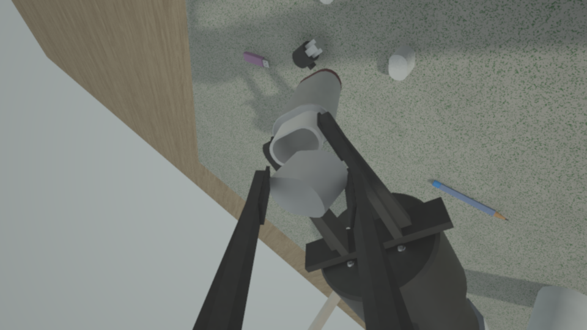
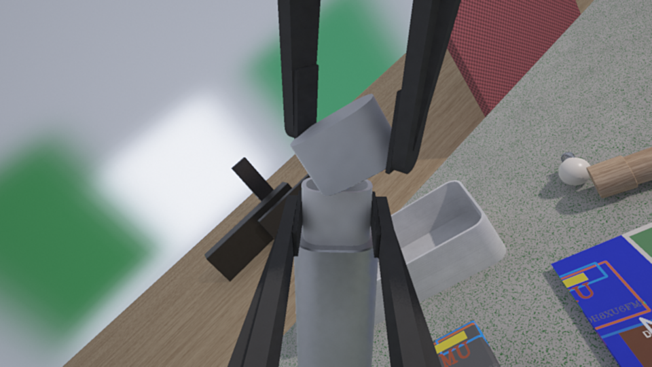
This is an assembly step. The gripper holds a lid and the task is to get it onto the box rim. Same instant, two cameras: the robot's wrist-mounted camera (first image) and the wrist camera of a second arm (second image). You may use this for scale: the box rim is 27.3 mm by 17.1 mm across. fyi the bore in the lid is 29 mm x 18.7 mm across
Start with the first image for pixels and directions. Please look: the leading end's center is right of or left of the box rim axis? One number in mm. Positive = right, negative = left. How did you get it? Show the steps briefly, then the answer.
Leading end at (320, 169), box rim at (295, 147)
Gap along the axis ≈ 9.7 mm
Pushed straight on, it lands at (322, 159)
Its miss has a component of 29.1 px right
Scale that way ≈ 2.03 px/mm
Offset = 29.1 / 2.03 = 14.3 mm
So: 14.3
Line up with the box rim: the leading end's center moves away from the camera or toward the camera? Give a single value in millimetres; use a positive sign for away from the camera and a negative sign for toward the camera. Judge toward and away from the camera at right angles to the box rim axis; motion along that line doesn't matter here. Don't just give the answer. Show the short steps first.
The first image: leading end at (320, 169), box rim at (295, 147)
The second image: leading end at (361, 170), box rim at (336, 183)
Let g be the gap along the axis, d the offset away from the first image's camera, and s the offset to the right in the first image
s ≈ 14.4 mm
In the first image it looks 5.2 mm out along the axis: 0.45 g + 0.89 d - 0.09 s = 5.2
In the second image it looks 4.8 mm out along the axis: 0.93 g - 0.25 d - 0.26 s = 4.8
Solving: g = 9.8 mm, d = 2.3 mm
So: -2.3
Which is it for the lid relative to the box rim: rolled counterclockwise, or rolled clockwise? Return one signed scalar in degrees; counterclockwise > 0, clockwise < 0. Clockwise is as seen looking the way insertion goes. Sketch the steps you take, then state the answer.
Across its leading end, its midline runs from (310, 149) to (329, 187)
Matched to the box rim, that would run from (308, 150) to (331, 187)
So it's rolled about 7° clockwise
So: -7
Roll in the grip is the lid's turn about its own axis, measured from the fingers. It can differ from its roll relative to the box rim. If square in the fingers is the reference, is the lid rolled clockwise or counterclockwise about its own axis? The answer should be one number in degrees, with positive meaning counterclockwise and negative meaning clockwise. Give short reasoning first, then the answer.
Across its leading end, its midline runs from (310, 149) to (329, 187)
Square in the fingers, that would run from (321, 152) to (319, 183)
So it's rolled about 32° counterclockwise
So: 32
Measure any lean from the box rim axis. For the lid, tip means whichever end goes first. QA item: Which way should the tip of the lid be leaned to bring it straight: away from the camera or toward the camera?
The tip should be leaned 23° away from the camera.
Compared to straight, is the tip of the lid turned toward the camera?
Yes
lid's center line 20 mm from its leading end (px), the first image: (294, 196)
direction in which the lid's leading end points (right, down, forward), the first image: [0.59, -0.59, 0.55]
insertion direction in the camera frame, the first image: [0.17, -0.46, 0.87]
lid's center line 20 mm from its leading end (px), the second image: (331, 121)
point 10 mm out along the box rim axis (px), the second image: (337, 159)
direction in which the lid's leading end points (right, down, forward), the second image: [0.52, 0.80, 0.28]
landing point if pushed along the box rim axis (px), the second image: (360, 196)
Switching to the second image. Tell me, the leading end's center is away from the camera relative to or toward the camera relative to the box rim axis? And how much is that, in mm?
toward, 11.6 mm
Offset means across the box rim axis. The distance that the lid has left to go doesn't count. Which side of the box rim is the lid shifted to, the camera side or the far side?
The camera side, 11.6 mm.
